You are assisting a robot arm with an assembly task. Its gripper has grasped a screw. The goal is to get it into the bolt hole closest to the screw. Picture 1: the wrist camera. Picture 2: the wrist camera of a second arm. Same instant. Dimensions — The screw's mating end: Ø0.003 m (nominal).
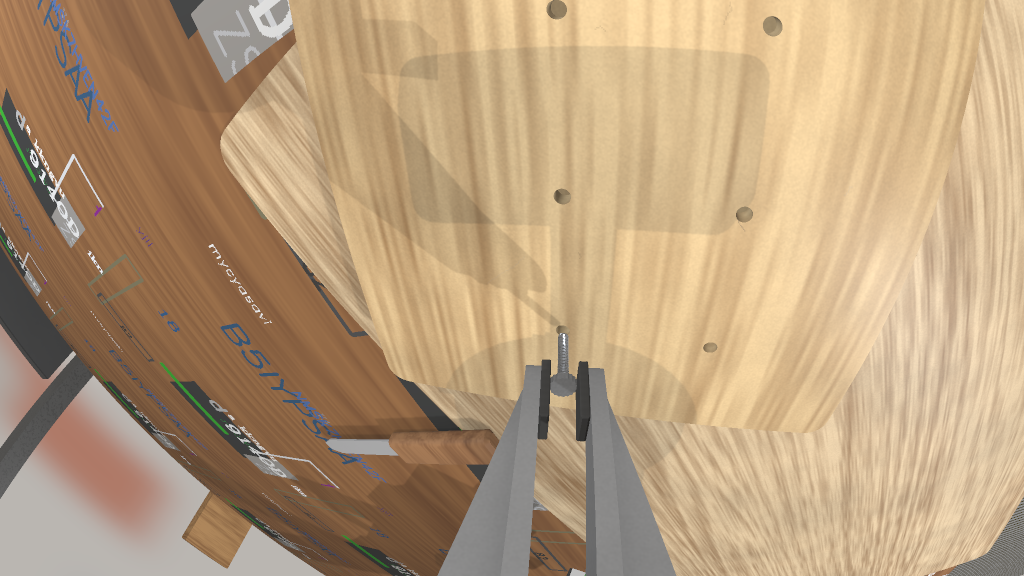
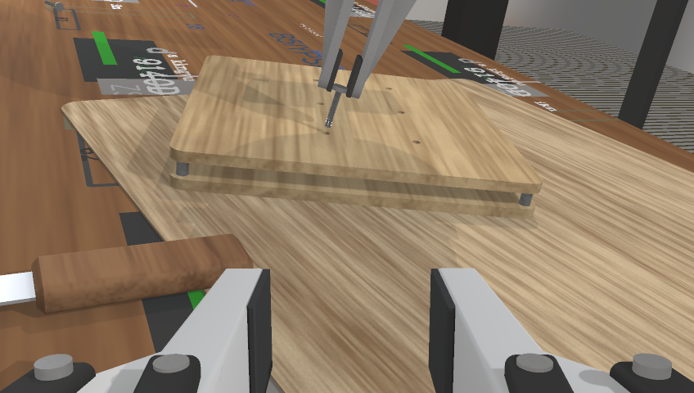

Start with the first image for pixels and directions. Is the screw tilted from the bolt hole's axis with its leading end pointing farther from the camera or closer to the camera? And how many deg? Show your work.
Leading end at (563, 336)
10 mm back along its center line: (563, 361)
If it were straight, that would be at (556, 361)
The difference has a component of 1.9 px closer to the camera
At about 2.46 px/mm, that's 1.9 / 2.46 = 0.8 mm
Its rear end leans asin(0.8 / 10) = 5° that way, so its leading end points farther from the camera
Final answer: 5 deg farther

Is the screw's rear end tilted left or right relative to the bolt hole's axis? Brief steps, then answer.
Leading end at (563, 336)
10 mm back along its center line: (563, 361)
If it were straight, that would be at (556, 361)
The difference has a component of 6.1 px right
At about 3.69 px/mm, that's 6.1 / 3.69 = 1.7 mm
Its rear end leans asin(1.7 / 10) = 10° that way, so its leading end points left
Final answer: right

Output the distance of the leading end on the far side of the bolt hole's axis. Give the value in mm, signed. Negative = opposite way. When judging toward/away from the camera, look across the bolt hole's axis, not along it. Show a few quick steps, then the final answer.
The first image: leading end at (563, 336), bolt hole at (562, 330)
The second image: leading end at (327, 126), bolt hole at (325, 133)
Let g be the gap along the axis, d the offset away from the first image's camera, and s the offset to the right in the first image
s ≈ 0.5 mm
In the first image it looks 1.6 mm out along the axis: 0.7 g + 0.71 d = 1.6
In the second image it looks 3.0 mm out along the axis: 0.94 g - 0.34 d - 0.02 s = 3.0
Solving: g = 3.0 mm, d = -0.7 mm
Final answer: -0.7

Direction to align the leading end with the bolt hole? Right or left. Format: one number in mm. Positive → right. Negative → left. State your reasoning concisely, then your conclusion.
Leading end at (563, 336), bolt hole at (562, 330)
Gap along the axis ≈ 3.0 mm
Pushed straight in, it lands at (565, 329)
Its miss has a component of 1.9 px right
Scale that way ≈ 3.43 px/mm
Offset = 1.9 / 3.43 = 0.6 mm
Final answer: -0.6

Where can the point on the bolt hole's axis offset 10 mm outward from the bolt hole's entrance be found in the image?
(556, 355)

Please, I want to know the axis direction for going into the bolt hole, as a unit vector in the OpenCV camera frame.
[0.25, -0.61, 0.75]

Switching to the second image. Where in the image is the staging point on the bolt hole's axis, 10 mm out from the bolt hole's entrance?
(328, 112)

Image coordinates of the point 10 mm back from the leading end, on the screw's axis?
(333, 106)

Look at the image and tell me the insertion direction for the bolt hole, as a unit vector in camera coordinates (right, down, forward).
[-0.14, 0.89, 0.43]

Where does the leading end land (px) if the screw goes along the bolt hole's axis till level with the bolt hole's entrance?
(326, 132)
